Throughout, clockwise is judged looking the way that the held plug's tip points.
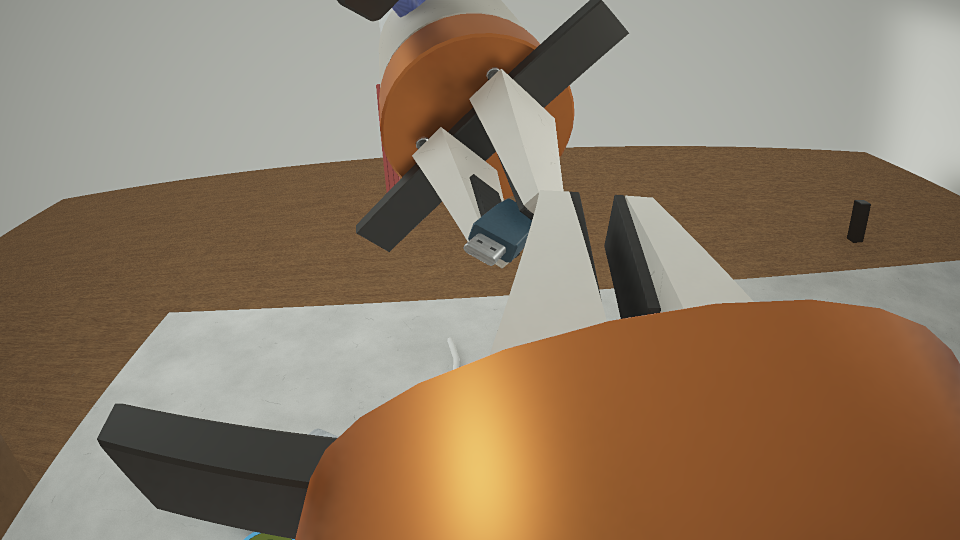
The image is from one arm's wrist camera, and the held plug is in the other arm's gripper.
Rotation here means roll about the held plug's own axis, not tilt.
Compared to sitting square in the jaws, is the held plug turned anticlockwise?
no
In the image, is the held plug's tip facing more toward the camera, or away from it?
toward
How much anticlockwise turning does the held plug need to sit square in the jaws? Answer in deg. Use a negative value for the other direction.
24
